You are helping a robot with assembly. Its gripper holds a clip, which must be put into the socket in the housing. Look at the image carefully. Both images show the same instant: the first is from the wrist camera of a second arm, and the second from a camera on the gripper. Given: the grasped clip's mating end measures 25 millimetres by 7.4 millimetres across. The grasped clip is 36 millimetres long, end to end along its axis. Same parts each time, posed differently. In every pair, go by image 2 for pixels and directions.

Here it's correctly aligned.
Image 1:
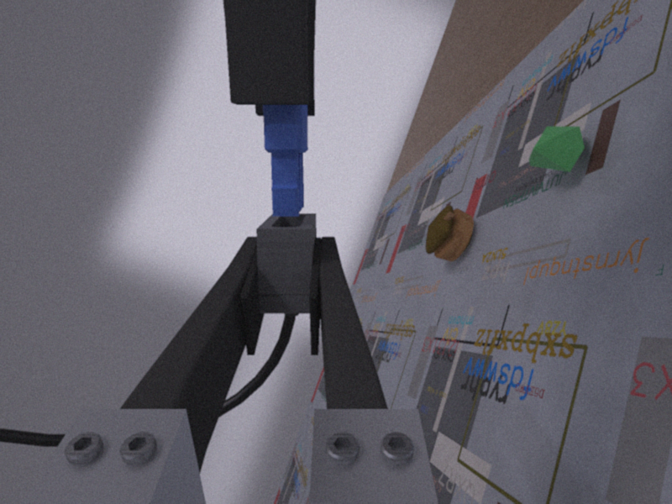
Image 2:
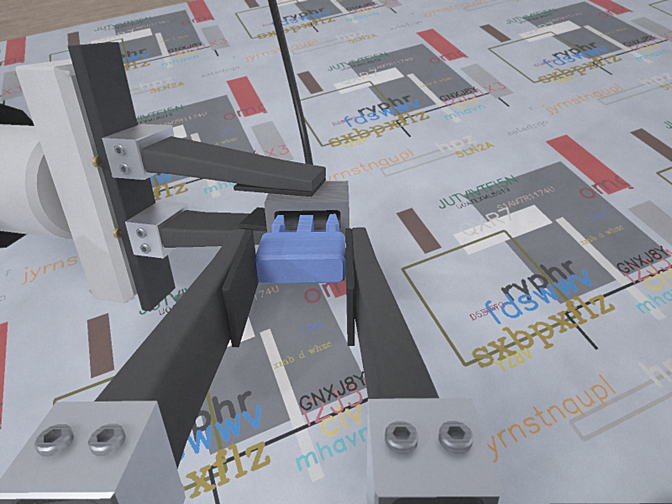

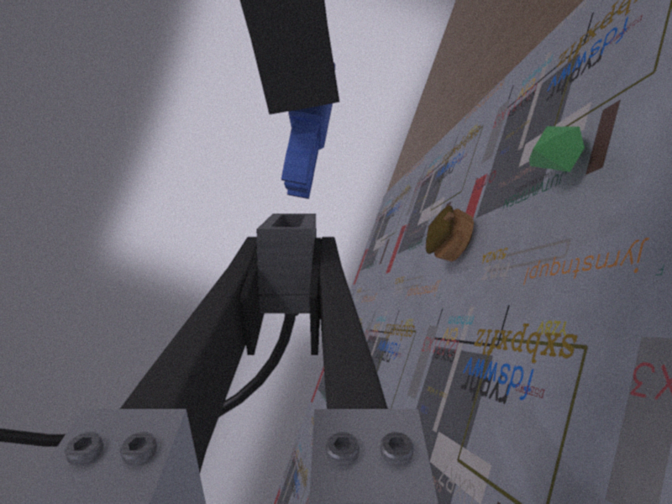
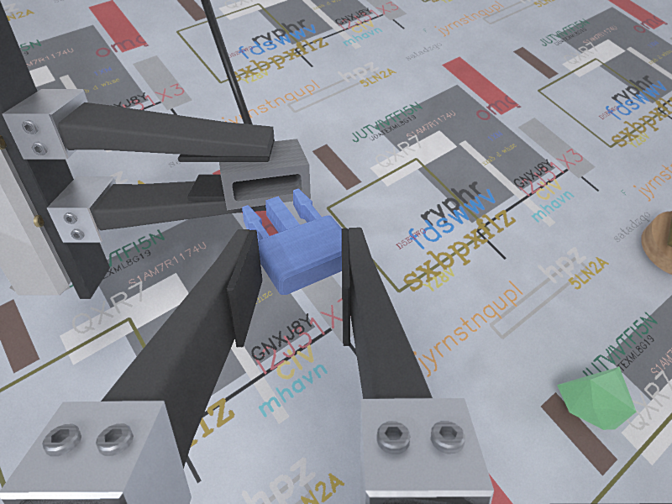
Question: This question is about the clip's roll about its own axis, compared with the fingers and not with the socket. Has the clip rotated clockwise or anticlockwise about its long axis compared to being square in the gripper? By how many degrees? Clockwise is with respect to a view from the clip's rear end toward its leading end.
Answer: clockwise, 7 degrees
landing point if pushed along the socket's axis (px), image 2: [268, 192]

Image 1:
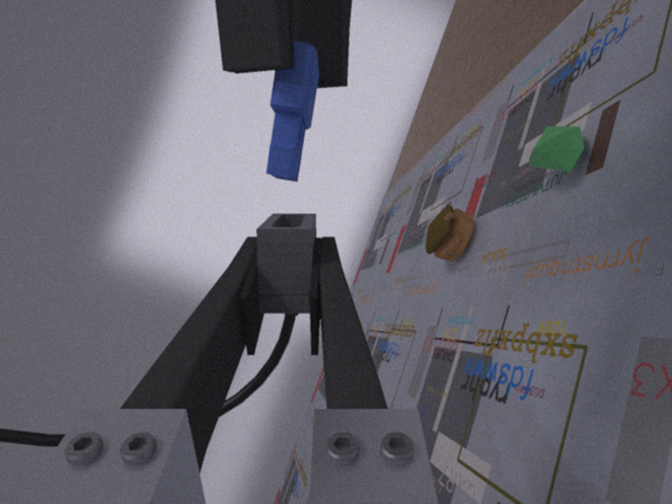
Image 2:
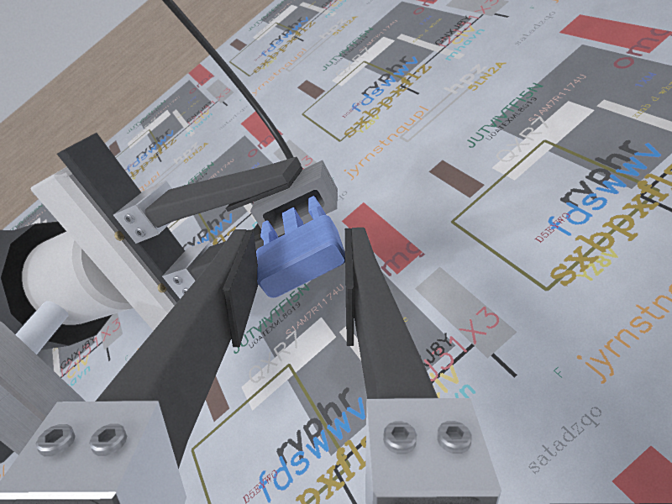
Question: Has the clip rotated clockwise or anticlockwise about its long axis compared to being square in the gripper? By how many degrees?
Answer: anticlockwise, 25 degrees
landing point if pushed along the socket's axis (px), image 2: [295, 204]

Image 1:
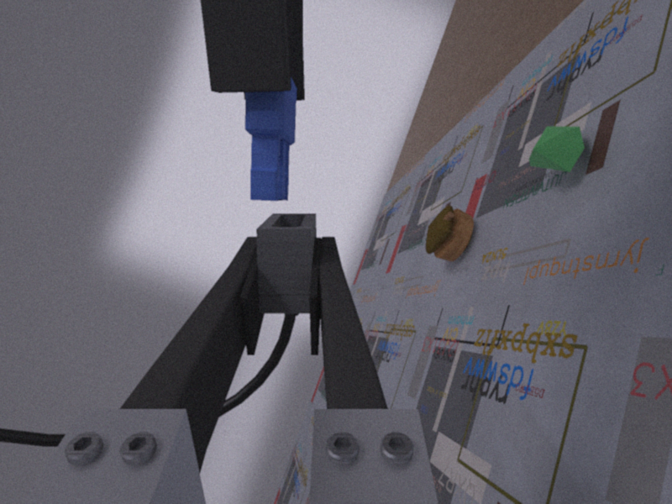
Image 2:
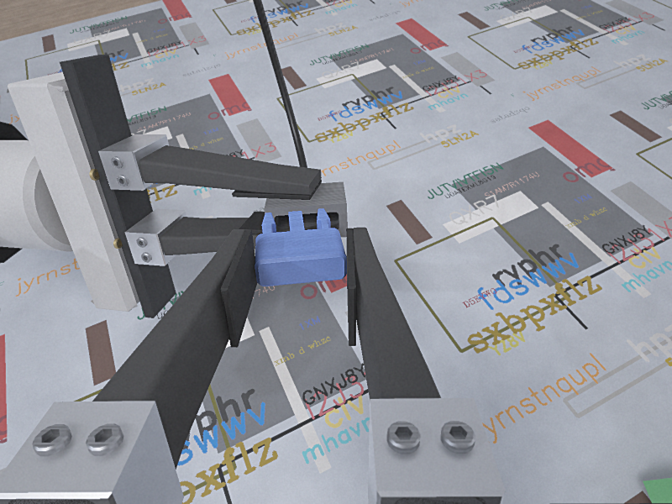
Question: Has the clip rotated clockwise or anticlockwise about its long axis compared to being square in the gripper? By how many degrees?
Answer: 0 degrees
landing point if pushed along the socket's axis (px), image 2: [296, 212]
